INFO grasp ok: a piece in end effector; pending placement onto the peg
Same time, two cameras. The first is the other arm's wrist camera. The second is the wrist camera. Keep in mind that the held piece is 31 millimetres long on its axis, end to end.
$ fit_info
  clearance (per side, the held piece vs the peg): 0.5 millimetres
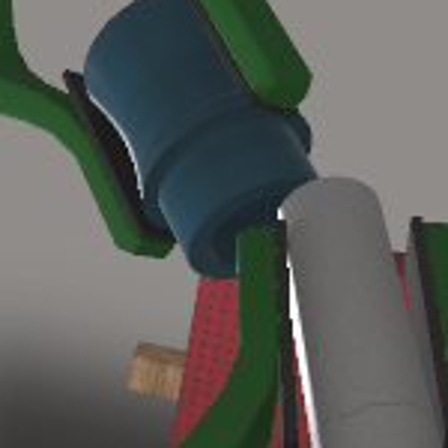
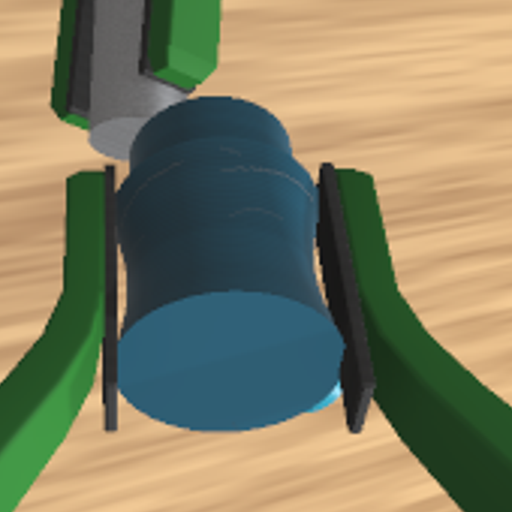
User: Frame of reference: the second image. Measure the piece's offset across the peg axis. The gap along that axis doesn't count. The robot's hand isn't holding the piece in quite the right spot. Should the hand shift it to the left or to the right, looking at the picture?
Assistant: It should shift it to the left.

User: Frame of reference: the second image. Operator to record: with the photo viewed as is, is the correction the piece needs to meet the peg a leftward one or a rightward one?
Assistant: Leftward

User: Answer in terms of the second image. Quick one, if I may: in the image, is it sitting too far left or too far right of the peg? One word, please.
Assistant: right

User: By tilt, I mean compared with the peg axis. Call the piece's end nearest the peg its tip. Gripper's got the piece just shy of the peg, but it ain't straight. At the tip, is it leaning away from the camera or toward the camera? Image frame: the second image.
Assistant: Away

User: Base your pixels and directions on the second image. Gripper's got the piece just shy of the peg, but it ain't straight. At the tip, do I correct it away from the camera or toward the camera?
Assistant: Toward

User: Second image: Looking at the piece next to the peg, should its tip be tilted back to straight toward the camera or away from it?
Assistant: Its tip should be tilted back toward the camera.

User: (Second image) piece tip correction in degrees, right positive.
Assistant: 3

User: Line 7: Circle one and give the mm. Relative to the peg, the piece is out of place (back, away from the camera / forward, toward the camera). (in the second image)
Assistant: Forward, toward the camera, 2.9 mm

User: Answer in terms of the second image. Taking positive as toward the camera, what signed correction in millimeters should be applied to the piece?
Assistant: -2.9 mm
